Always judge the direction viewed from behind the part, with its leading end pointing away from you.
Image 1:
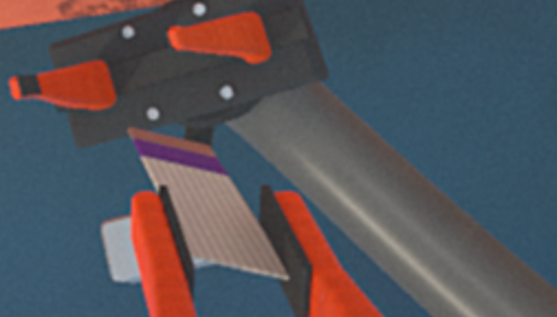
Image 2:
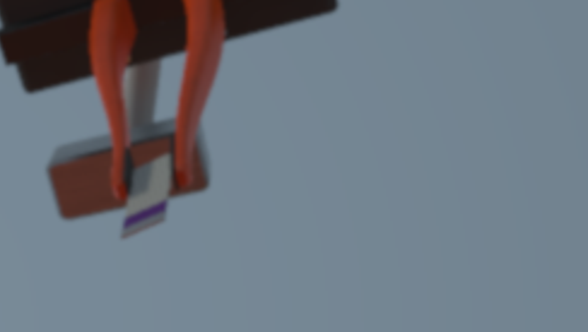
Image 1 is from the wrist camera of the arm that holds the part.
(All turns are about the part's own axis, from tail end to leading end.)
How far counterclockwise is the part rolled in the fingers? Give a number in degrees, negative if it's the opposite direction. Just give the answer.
-15
